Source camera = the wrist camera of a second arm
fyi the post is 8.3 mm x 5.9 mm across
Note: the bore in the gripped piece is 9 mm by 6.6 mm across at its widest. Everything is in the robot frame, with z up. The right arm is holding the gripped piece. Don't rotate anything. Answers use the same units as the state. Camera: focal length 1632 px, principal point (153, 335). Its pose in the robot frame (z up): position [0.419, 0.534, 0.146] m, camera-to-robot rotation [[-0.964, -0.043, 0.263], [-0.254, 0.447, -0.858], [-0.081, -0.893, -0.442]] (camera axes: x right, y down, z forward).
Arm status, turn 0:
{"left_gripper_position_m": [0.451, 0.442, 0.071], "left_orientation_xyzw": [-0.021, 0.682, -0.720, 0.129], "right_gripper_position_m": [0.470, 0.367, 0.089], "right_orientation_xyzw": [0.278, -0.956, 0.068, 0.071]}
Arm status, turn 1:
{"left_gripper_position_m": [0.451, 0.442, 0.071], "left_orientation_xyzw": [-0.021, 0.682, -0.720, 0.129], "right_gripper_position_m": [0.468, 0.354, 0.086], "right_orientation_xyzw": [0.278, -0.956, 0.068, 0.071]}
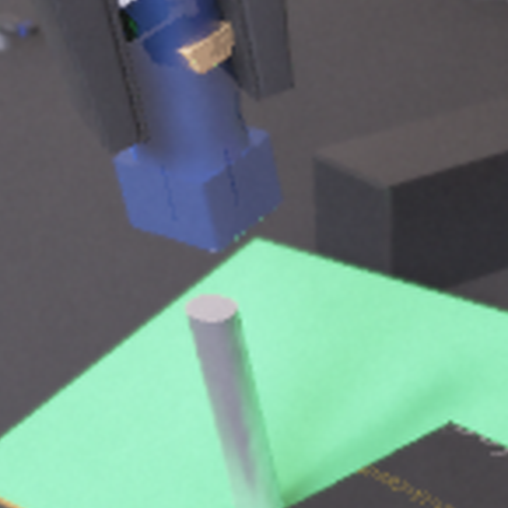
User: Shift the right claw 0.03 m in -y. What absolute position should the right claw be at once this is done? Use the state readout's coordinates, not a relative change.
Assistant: [0.468, 0.324, 0.086]
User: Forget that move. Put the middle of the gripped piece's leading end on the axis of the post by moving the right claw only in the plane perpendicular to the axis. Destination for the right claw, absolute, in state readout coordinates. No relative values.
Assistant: [0.476, 0.339, 0.088]
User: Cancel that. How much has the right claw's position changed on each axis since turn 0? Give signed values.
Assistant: [-0.002, -0.013, -0.003]
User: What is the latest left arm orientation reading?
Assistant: [-0.021, 0.682, -0.720, 0.129]
